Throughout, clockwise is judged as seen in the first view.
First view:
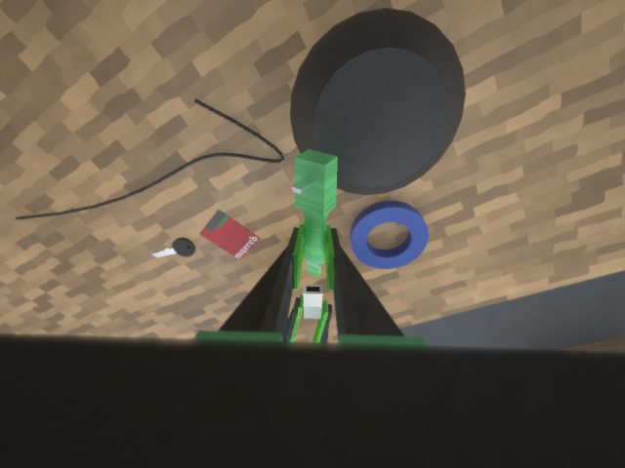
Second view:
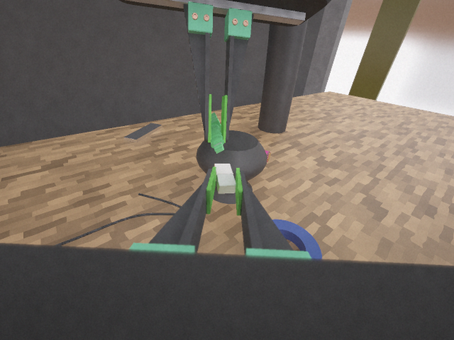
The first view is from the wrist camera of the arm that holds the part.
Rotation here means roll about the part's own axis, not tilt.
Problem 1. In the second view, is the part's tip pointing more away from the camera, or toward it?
Toward
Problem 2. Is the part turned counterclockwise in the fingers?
No
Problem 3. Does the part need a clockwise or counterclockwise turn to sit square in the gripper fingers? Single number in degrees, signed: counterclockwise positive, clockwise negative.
31
